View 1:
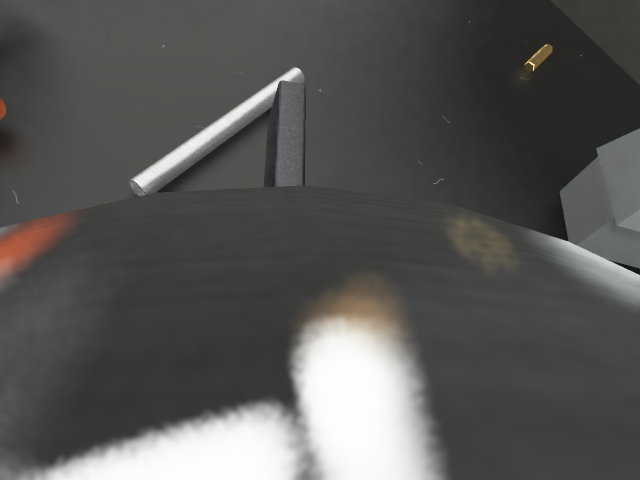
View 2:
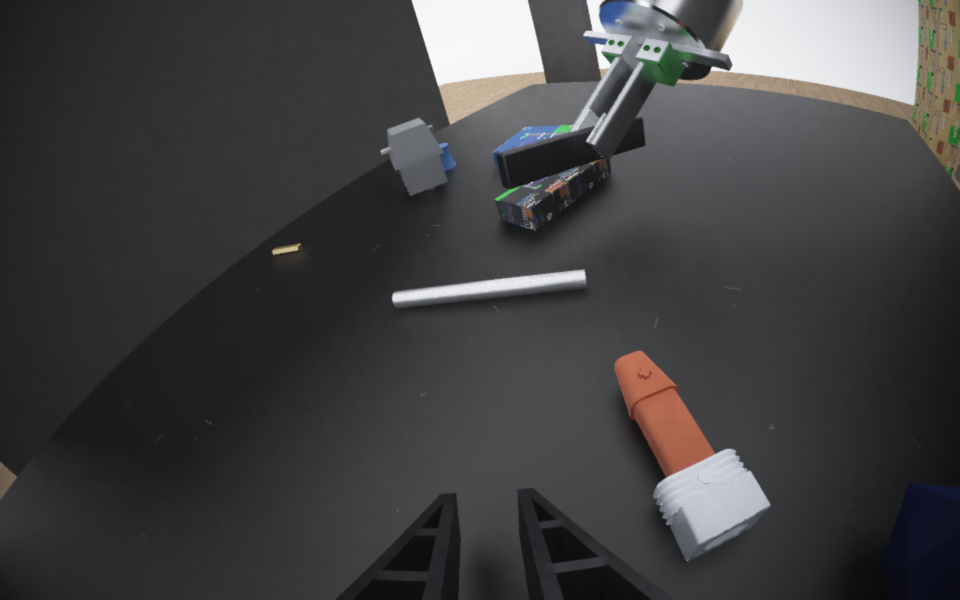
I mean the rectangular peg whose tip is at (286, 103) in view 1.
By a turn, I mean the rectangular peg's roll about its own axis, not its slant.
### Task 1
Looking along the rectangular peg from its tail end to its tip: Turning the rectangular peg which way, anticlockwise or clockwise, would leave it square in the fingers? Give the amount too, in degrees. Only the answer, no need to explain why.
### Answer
11.0 degrees anticlockwise
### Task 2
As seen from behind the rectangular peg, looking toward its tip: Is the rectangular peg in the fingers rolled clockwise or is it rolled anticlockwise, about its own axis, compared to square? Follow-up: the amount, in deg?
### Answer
11.0 degrees clockwise
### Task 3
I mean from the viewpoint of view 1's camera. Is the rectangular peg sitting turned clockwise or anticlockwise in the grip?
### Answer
Clockwise
